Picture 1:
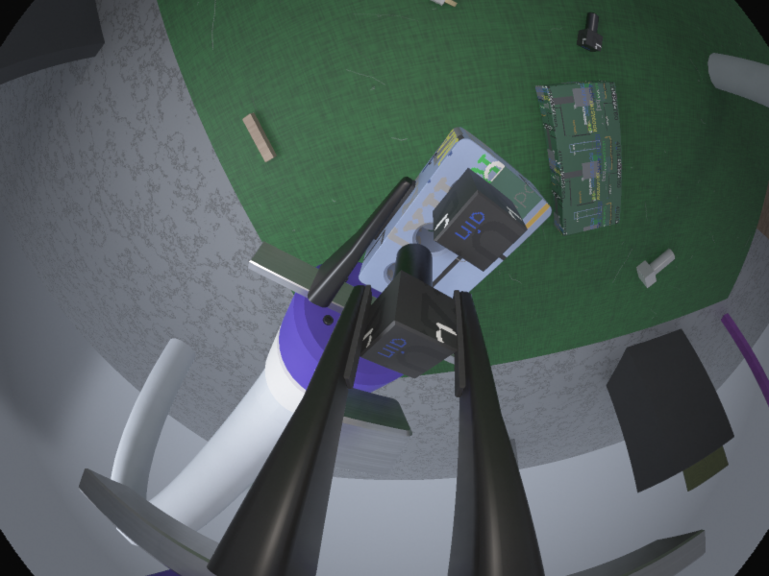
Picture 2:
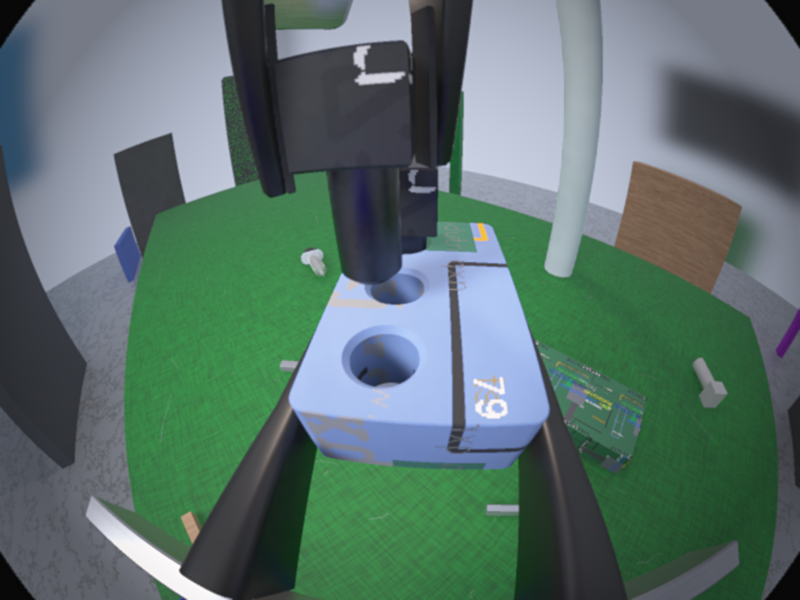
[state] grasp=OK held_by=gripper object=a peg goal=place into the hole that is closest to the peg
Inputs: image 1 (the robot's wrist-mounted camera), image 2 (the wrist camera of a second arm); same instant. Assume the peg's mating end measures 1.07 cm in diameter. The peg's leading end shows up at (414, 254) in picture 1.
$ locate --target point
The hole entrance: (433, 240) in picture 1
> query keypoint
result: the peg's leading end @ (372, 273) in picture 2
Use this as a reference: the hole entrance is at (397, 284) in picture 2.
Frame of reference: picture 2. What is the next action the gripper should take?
Move the peg 4.4 mm to the right and 3.9 mm away from the viewer. Then guide it straight in.
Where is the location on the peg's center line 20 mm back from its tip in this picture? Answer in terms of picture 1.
(411, 302)
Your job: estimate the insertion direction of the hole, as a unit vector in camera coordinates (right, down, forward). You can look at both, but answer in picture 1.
[0.12, -0.68, 0.72]
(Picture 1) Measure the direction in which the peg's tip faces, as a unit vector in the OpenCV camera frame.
[0.12, -0.68, 0.72]
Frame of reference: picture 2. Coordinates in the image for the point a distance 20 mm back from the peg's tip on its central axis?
(361, 159)
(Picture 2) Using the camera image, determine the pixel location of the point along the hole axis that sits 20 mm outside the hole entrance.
(391, 184)
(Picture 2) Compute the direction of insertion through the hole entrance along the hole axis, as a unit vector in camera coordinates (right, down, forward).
[0.04, 0.78, 0.62]
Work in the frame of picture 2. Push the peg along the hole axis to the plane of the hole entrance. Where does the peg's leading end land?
(375, 297)
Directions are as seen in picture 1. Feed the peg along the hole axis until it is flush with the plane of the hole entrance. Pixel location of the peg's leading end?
(415, 244)
